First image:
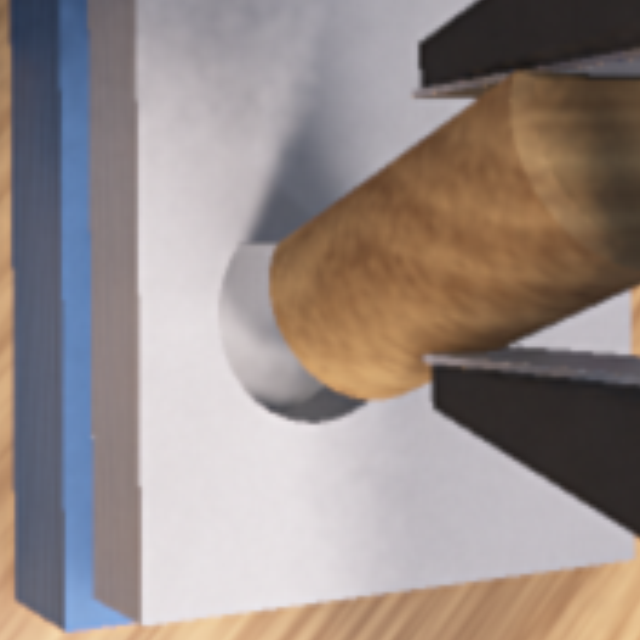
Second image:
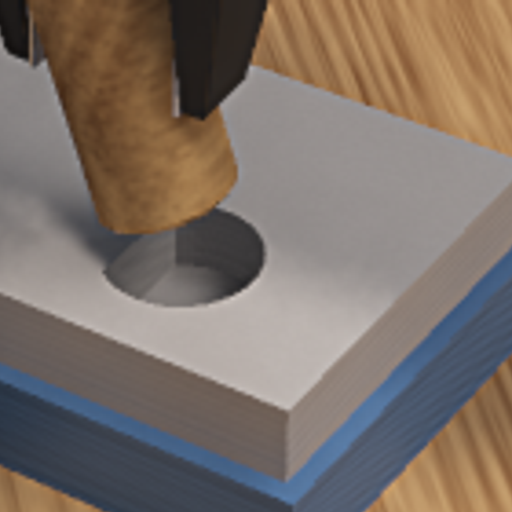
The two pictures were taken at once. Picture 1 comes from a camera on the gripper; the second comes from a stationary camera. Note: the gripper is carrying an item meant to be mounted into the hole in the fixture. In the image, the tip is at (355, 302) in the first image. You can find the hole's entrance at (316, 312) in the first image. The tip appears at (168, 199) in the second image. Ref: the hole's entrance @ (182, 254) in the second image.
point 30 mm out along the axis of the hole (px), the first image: (523, 324)
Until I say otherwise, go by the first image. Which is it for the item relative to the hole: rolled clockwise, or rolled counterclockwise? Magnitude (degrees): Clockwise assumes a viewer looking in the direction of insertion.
counterclockwise, 2 deg
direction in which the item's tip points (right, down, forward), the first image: [-0.41, 0.34, 0.85]
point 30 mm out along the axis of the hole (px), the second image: (182, 48)
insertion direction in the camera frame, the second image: [0.07, 0.66, 0.75]
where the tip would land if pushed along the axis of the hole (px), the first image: (304, 299)
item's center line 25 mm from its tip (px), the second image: (110, 14)
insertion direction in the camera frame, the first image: [-0.44, 0.02, 0.90]
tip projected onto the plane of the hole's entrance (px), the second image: (168, 256)
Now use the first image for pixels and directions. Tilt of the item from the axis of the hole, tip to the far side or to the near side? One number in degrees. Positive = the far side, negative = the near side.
2
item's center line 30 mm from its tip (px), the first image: (570, 173)
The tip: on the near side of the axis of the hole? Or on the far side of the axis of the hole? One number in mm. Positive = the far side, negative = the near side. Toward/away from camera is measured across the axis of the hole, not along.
-1.3
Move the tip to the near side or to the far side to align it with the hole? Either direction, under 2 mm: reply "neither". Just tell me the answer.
neither
